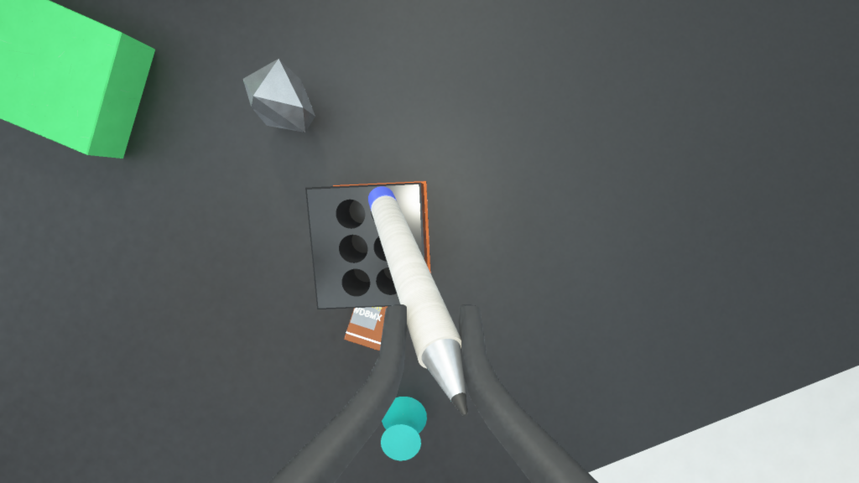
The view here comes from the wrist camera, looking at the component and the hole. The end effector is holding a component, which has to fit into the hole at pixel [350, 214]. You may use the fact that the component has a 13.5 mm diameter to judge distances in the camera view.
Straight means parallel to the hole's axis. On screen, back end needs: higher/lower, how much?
Higher, 24°
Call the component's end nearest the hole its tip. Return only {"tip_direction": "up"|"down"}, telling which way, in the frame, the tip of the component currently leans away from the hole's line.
{"tip_direction": "up"}
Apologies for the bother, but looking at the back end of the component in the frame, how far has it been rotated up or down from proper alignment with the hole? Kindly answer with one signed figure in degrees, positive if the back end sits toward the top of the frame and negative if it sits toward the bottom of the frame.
-24°
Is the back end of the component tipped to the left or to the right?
right
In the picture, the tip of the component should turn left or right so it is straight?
right
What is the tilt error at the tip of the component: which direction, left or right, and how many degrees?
Left, 17°
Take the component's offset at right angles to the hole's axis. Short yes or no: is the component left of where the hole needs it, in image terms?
No
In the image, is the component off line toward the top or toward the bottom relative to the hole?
Toward the top
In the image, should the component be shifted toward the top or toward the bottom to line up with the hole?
Toward the bottom
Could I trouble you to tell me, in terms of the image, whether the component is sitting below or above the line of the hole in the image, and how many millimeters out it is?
Above, 8.6 mm
